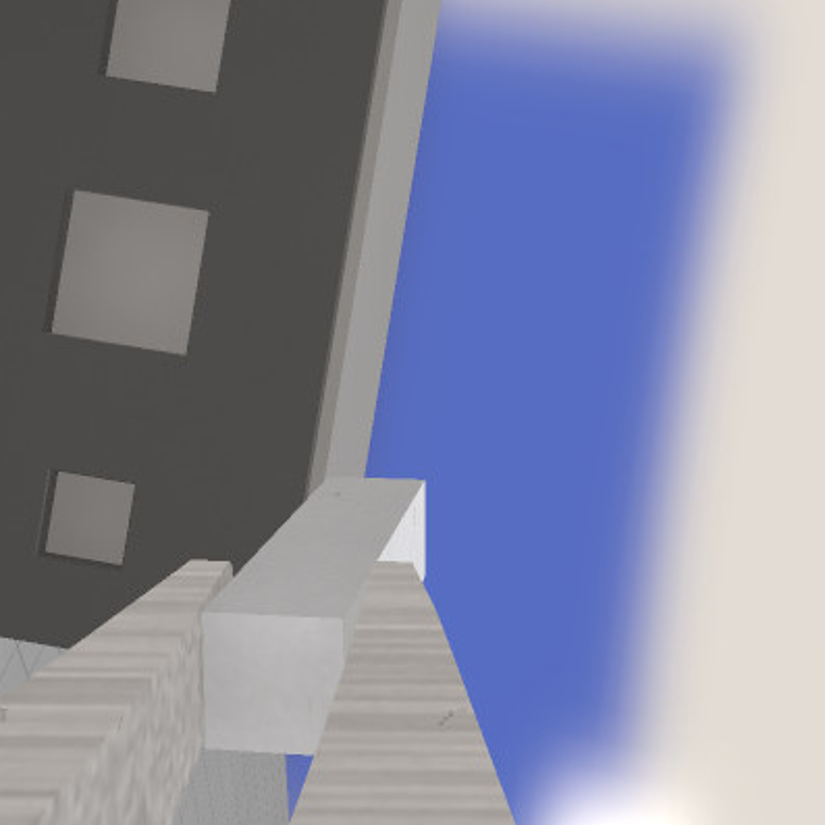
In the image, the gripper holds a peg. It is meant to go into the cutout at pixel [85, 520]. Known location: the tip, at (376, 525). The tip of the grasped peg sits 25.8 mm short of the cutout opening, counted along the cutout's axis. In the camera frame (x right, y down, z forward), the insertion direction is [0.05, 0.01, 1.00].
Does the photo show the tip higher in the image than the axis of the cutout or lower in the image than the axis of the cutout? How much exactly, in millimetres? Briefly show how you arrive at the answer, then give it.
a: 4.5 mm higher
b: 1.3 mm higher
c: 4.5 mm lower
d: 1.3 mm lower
Tip at (376, 525), cutout at (85, 520)
Gap along the axis ≈ 25.8 mm
Pushed straight in, it lands at (407, 484)
Its miss has a component of 38.0 px toward the top of the picture
Scale that way ≈ 8.49 px/mm
Offset = 38.0 / 8.49 = 4.5 mm
Final answer: a
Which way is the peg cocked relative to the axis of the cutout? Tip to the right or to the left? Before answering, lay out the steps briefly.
Tip at (376, 525)
30 mm back along its center line: (282, 670)
If it were straight, that would be at (311, 612)
The difference has a component of 30.7 px to the left
At about 15.4 px/mm, that's 30.7 / 15.4 = 2.0 mm
Its back end leans asin(2.0 / 30) = 4° that way, so its tip points to the right
Final answer: right
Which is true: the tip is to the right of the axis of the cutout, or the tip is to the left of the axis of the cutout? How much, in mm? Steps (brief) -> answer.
Tip at (376, 525), cutout at (85, 520)
Gap along the axis ≈ 25.8 mm
Pushed straight in, it lands at (407, 484)
Its miss has a component of 322.2 px to the right
Scale that way ≈ 8.38 px/mm
Offset = 322.2 / 8.38 = 38.4 mm
Final answer: right, 38.4 mm
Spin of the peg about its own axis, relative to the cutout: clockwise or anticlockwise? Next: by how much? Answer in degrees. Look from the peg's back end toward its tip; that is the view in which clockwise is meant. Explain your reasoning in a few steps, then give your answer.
Across its tip, its midline runs from (329, 523) to (425, 527)
Matched to the cutout, that would run from (329, 517) to (424, 534)
So it's rolled about 8° anticlockwise
Final answer: anticlockwise, 8 deg
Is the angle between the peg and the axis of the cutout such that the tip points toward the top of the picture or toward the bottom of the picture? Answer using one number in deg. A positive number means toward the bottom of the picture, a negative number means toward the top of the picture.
-7
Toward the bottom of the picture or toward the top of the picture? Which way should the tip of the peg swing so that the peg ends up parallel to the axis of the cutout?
down
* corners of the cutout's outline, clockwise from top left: (50, 470), (134, 484), (120, 570), (36, 555)
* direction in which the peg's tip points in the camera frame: [0.11, -0.12, 0.99]
